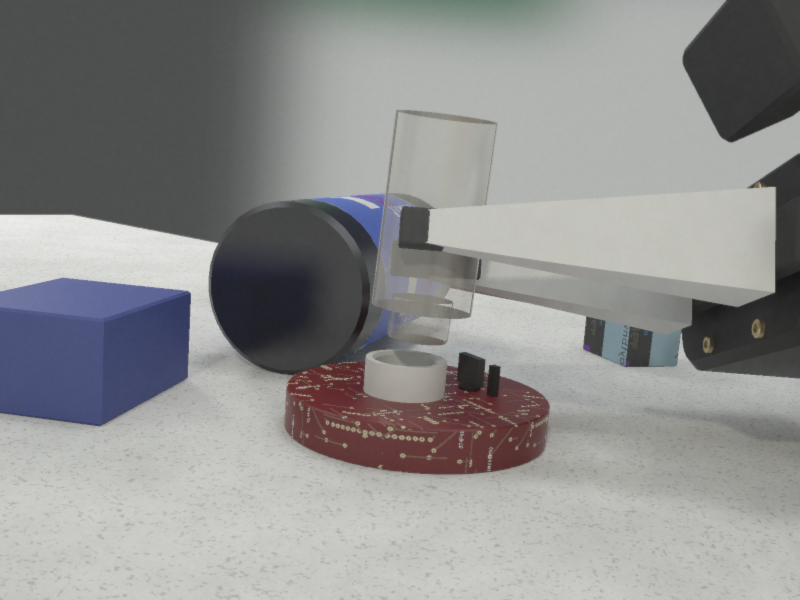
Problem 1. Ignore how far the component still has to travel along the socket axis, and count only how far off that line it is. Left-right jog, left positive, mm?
2.6 mm
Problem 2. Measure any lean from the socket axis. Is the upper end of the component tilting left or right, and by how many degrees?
Right, 3 degrees
